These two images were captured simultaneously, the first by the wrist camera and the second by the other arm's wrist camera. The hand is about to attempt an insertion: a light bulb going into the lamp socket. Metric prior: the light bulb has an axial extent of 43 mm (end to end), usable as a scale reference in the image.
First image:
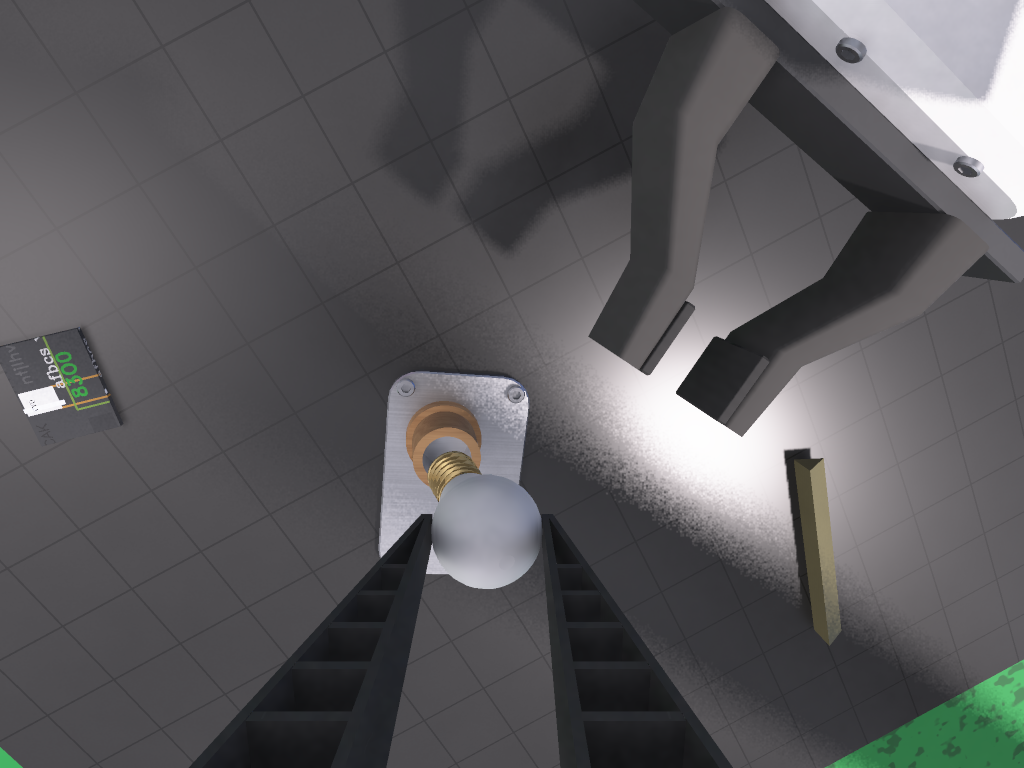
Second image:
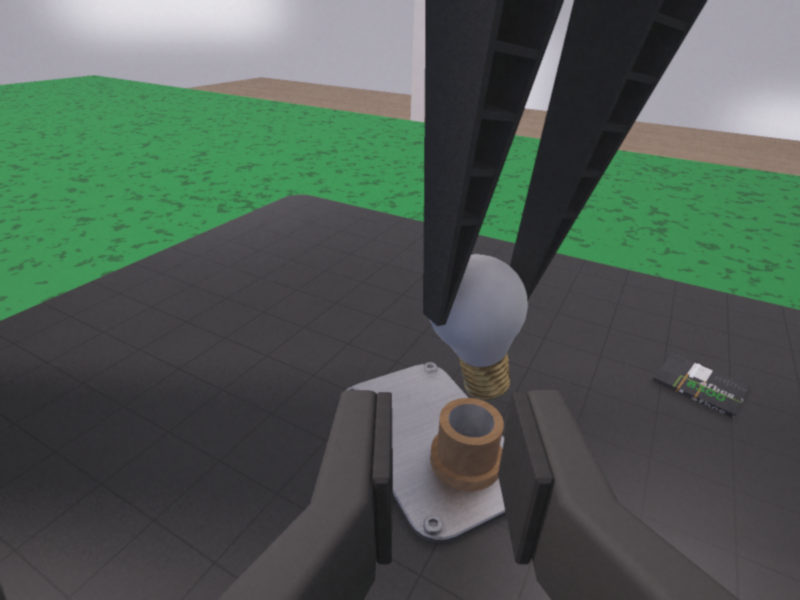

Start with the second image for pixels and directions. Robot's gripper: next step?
Swing the light bulb's back end 11.4 degrees right and 6.4 degrees away from the camera, pivoting on its leading end. Shift the light bulb 3.2 mm left and 2.7 mm away from the camera. Then slide it straight in.

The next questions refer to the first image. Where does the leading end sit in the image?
(450, 472)

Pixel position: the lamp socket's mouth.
(447, 459)

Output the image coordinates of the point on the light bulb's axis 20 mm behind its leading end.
(473, 509)

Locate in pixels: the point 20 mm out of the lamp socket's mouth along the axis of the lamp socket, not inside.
(451, 488)

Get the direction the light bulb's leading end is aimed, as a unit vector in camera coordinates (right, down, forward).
[-0.37, -0.34, 0.87]

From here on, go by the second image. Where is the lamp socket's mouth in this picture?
(471, 420)

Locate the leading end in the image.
(487, 383)

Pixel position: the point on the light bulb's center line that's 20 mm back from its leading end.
(480, 333)

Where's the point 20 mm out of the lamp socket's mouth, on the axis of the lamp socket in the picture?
(477, 373)

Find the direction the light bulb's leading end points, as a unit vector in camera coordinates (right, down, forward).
[0.20, 0.80, 0.57]

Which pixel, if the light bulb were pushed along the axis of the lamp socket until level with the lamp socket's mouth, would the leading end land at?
(480, 428)

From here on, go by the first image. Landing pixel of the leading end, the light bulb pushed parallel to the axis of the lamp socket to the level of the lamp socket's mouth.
(446, 446)
